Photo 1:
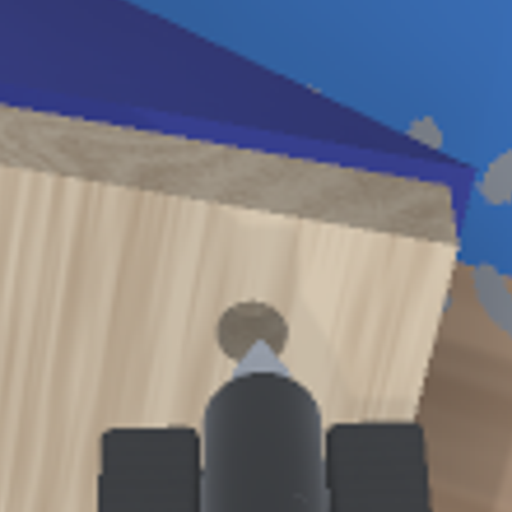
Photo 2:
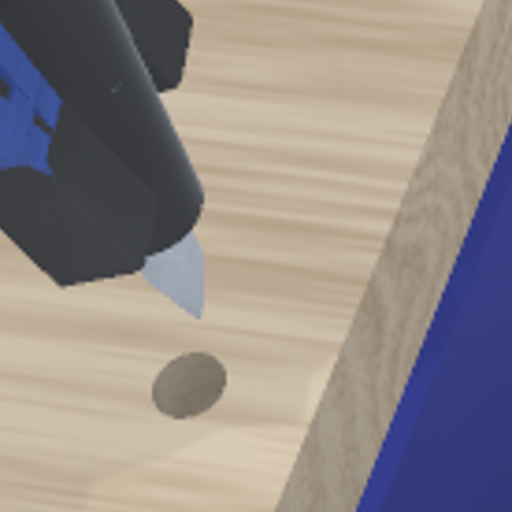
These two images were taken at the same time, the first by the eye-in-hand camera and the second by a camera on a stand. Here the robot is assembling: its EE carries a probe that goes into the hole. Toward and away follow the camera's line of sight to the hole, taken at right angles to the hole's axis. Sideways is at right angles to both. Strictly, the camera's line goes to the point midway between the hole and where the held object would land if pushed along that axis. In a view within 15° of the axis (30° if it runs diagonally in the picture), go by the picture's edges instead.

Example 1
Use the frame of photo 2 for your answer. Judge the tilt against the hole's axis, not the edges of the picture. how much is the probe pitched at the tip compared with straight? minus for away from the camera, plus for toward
-3°

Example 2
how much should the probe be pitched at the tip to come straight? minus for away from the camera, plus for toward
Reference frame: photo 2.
+3°
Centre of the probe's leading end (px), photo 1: (260, 344)
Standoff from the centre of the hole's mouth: 11.5 mm
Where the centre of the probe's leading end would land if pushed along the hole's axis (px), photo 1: (260, 283)
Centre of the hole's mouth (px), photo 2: (189, 385)
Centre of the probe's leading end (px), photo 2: (198, 314)
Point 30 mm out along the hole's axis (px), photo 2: (60, 177)
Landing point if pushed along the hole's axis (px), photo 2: (244, 391)

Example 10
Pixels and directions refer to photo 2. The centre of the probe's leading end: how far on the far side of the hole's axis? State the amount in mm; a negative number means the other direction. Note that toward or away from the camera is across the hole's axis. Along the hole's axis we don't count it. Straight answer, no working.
-3.6

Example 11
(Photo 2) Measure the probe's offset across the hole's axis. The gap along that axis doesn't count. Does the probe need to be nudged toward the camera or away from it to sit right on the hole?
Away from it

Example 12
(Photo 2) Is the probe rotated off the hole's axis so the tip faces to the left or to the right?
Left

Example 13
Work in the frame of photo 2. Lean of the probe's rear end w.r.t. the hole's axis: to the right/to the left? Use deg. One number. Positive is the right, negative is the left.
+3
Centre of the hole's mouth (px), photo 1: (252, 333)
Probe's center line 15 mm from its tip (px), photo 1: (262, 423)

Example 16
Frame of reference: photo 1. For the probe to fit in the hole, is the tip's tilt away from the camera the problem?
Yes
